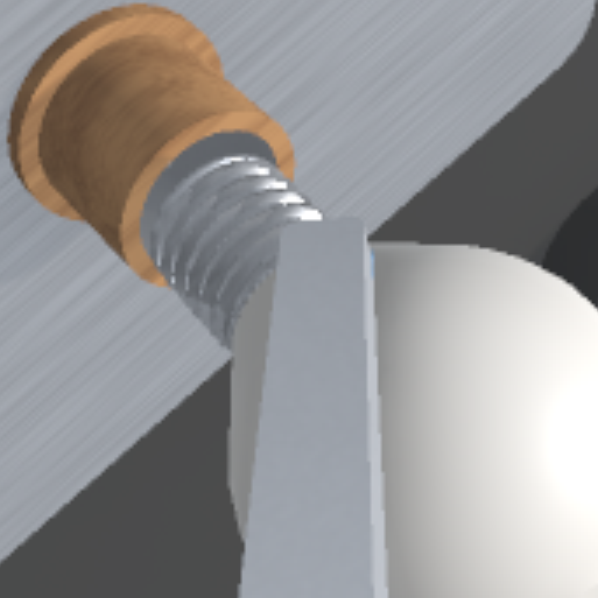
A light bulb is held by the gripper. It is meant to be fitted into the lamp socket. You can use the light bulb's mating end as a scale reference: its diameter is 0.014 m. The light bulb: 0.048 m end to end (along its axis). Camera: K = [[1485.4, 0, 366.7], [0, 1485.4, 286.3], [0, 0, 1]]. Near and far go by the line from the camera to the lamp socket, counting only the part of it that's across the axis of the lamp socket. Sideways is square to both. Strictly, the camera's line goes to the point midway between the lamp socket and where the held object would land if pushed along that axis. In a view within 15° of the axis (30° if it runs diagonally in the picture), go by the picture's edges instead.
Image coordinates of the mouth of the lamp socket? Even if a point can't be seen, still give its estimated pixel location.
[210, 202]
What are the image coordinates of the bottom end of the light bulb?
[215, 217]
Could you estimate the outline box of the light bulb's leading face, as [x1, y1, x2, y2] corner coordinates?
[147, 152, 279, 280]
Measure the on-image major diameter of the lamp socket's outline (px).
164
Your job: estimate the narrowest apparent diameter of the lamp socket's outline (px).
109
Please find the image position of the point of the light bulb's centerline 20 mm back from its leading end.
[347, 357]
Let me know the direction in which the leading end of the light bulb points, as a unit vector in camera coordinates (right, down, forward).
[-0.58, -0.58, 0.57]
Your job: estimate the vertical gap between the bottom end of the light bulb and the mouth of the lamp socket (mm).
5.5
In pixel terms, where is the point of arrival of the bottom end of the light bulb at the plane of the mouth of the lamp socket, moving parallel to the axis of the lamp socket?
[181, 185]
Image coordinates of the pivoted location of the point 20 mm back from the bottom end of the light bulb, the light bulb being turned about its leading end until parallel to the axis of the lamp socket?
[354, 350]
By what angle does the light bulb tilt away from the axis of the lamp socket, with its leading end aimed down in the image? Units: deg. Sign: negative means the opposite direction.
-2
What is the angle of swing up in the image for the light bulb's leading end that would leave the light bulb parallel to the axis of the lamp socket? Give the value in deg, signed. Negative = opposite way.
-2
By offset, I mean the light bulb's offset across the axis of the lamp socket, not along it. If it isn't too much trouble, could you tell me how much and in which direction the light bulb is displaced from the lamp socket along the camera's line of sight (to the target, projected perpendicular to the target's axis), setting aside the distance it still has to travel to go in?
4.4 mm toward the camera
